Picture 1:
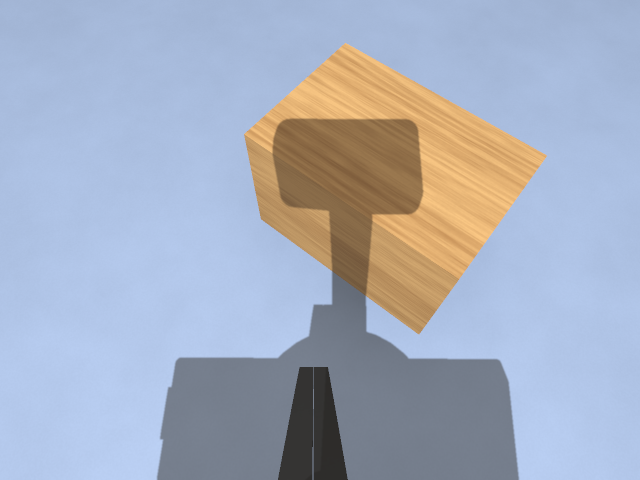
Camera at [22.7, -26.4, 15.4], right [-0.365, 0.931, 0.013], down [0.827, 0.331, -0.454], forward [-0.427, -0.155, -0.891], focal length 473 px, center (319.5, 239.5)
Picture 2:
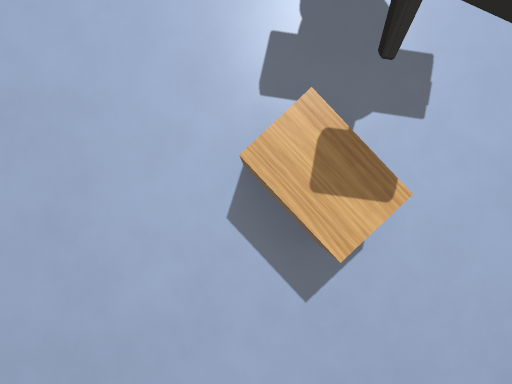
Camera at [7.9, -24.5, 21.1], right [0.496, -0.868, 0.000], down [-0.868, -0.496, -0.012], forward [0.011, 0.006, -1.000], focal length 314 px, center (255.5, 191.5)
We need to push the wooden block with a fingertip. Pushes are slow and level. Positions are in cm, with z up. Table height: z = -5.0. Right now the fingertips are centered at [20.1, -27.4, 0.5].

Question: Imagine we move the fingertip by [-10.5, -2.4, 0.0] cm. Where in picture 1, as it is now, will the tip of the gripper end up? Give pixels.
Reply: [354, 113]

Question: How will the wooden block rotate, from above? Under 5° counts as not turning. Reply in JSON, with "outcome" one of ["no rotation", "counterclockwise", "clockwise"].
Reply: {"outcome": "clockwise"}
